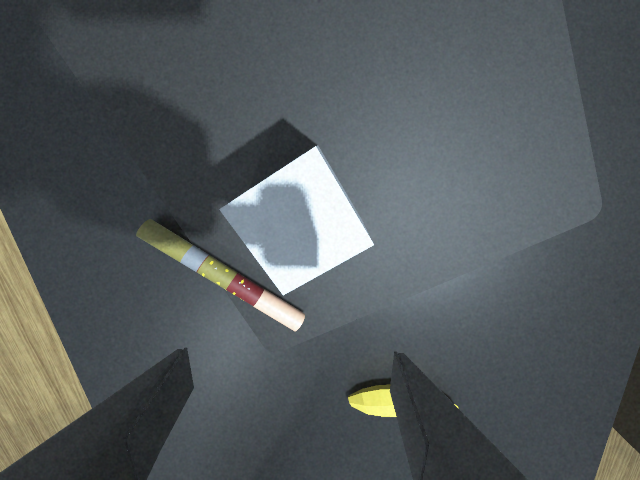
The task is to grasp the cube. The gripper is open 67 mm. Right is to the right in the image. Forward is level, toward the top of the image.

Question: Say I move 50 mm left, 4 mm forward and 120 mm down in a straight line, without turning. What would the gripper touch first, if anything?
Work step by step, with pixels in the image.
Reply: Path of the gripper's tip: (291, 369) to (240, 240)
Height above the table: 133 mm to 13 mm
After 79 mm, a finger hits the cube at (310, 257).
Answer: The cube
